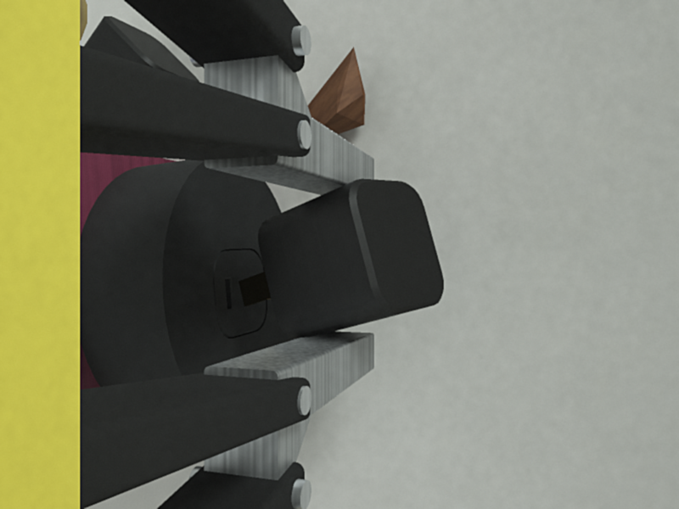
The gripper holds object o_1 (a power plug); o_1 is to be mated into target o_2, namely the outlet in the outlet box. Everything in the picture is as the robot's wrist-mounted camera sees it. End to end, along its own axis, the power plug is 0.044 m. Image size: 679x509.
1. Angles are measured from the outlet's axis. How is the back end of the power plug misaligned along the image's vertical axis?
Tilted up

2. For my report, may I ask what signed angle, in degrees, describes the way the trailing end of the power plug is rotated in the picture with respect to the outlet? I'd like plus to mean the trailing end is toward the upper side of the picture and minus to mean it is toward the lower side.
+11°

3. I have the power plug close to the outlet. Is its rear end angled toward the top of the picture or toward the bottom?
Top

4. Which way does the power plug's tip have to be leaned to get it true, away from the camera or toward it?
Toward

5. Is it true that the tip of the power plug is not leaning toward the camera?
Yes

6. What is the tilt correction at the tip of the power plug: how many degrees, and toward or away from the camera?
19° toward the camera
